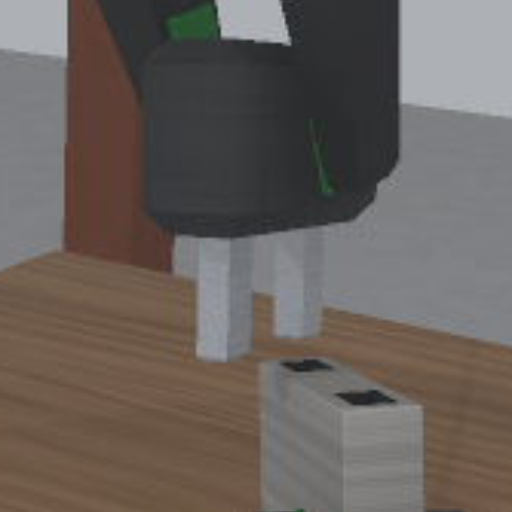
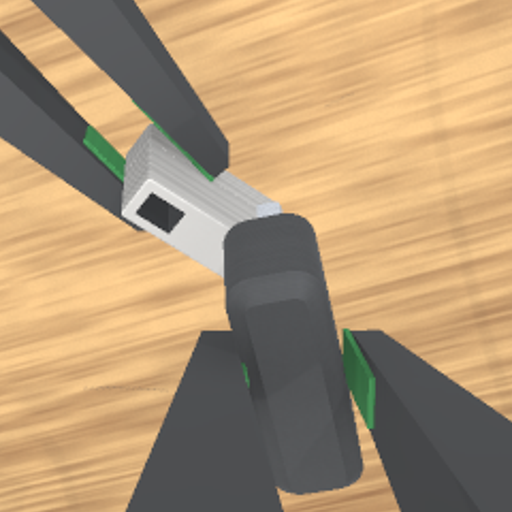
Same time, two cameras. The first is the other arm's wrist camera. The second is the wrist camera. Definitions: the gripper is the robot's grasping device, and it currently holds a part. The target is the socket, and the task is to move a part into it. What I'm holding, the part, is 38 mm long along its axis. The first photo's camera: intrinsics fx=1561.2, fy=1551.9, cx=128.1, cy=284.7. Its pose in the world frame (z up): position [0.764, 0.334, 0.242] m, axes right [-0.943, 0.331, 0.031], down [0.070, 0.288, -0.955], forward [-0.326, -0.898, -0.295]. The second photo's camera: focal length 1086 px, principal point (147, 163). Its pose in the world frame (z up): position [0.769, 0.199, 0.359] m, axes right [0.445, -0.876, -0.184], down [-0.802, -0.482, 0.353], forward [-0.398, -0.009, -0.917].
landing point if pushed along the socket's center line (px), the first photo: (262, 365)
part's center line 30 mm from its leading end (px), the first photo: (268, 108)
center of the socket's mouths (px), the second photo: (208, 243)

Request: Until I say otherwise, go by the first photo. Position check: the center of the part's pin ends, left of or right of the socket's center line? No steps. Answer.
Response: left
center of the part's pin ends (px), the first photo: (262, 346)
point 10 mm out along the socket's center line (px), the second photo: (210, 271)
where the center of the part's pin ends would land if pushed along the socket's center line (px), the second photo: (281, 259)

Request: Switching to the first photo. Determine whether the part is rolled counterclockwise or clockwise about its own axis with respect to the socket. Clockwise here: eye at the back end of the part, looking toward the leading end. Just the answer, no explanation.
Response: clockwise

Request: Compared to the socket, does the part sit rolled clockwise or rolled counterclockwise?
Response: clockwise

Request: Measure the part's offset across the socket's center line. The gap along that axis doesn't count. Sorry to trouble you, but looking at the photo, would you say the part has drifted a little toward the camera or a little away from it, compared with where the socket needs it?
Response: away
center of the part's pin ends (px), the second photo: (282, 266)
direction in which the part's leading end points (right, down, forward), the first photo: [-0.02, 0.99, 0.11]

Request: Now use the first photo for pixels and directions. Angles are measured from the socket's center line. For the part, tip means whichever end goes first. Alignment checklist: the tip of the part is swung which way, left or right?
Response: left

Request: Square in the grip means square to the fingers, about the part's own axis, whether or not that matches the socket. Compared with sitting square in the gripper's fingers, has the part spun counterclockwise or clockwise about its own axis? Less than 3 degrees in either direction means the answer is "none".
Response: counterclockwise
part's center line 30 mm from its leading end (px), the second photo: (294, 370)
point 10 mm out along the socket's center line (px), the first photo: (332, 297)
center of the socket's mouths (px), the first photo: (334, 380)

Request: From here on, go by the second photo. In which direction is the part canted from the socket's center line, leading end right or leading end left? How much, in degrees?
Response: right, 2 degrees

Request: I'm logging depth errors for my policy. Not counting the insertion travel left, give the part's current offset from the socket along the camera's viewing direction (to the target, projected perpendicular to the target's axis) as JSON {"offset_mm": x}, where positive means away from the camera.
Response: {"offset_mm": 5}

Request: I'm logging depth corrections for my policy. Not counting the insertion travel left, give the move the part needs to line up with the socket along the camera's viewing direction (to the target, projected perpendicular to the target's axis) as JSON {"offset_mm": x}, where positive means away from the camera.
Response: {"offset_mm": -5}
